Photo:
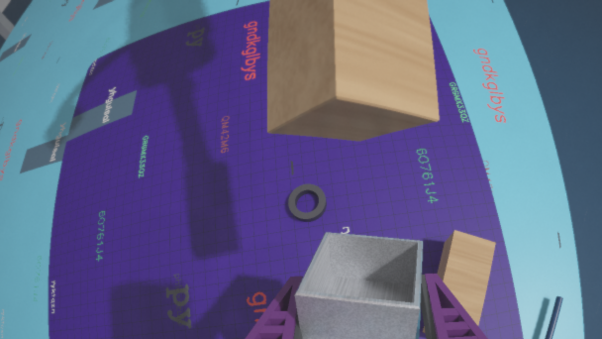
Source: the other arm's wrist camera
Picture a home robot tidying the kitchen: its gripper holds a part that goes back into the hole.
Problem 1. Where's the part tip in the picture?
(350, 125)

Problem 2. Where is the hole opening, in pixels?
(365, 264)

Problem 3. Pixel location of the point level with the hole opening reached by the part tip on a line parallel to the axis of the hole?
(352, 269)

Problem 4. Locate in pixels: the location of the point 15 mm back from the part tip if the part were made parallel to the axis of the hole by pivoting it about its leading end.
(350, 51)

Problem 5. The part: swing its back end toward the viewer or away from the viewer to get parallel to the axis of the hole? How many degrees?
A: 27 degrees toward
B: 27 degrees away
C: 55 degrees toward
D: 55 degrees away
A

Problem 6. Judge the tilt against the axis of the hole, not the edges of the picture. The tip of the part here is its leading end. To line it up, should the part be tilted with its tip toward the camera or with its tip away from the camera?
Tilt it 27° with its tip away from the camera.

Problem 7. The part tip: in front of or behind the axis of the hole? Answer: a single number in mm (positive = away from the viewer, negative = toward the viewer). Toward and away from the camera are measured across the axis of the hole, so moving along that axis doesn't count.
-2.4

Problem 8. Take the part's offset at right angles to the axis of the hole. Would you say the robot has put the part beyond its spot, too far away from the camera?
No

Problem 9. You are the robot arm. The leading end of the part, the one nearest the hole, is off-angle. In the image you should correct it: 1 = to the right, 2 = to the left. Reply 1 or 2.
2

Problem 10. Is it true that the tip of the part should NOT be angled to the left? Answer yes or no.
no

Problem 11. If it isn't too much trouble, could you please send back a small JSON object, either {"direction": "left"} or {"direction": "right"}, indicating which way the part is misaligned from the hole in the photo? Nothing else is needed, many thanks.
{"direction": "left"}

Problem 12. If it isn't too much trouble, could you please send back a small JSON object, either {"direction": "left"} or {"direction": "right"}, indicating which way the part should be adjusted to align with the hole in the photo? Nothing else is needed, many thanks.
{"direction": "right"}
